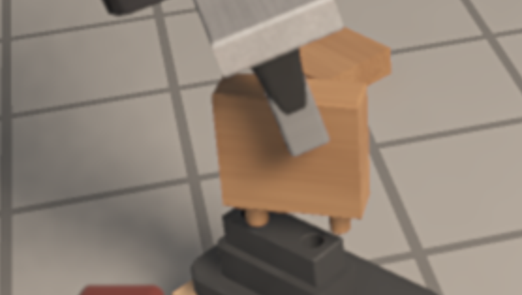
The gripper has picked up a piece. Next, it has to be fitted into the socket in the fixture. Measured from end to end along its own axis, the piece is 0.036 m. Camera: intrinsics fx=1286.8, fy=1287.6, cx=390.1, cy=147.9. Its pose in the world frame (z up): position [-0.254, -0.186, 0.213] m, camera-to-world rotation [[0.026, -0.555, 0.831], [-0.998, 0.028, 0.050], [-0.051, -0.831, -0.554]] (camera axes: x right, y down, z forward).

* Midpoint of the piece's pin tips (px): (298, 225)
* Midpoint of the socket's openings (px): (281, 226)
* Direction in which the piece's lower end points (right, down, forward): [0.01, 0.83, 0.56]
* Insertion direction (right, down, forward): [0.05, 0.83, 0.55]
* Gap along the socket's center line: 2.8 mm
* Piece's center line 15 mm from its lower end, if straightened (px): (292, 170)
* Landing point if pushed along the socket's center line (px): (299, 235)
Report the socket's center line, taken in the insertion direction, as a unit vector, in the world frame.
[0.00, 0.00, -1.00]
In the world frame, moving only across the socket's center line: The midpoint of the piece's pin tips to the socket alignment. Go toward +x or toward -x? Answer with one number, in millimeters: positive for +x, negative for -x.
3.6
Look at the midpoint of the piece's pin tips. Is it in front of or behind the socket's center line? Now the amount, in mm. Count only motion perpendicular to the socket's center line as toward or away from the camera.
In front, 4.3 mm
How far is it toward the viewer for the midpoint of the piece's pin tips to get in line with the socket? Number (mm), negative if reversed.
-4.3
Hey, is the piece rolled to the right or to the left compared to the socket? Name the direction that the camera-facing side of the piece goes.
Right
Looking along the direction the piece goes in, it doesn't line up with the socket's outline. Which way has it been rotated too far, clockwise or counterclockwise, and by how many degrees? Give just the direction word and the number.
counterclockwise 28.1
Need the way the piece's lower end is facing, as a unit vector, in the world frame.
[0.01, 0.04, -1.00]
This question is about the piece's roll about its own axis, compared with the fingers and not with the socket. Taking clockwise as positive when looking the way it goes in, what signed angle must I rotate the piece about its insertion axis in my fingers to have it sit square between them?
-26.4°
